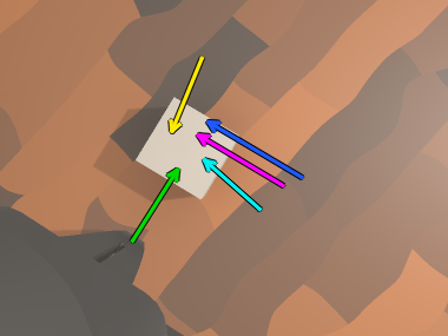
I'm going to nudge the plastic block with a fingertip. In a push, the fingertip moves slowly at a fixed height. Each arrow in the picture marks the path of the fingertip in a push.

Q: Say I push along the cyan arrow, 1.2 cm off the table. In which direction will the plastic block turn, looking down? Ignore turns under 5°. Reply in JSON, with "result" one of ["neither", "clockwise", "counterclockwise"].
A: {"result": "neither"}
